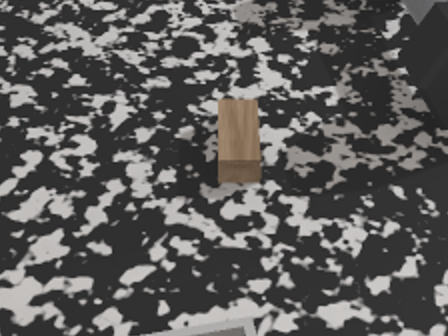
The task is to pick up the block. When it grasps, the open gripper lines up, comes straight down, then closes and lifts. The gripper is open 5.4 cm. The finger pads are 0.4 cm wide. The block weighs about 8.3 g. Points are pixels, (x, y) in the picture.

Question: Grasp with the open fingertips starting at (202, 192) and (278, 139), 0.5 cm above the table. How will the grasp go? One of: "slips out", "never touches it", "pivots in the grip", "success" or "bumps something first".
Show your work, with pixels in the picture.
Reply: Way in: clear.
The fingers overlap it by 0.9 cm from their tips.
They meet a corner or a slope.
That's too steep for friction to hold.
Answer: slips out
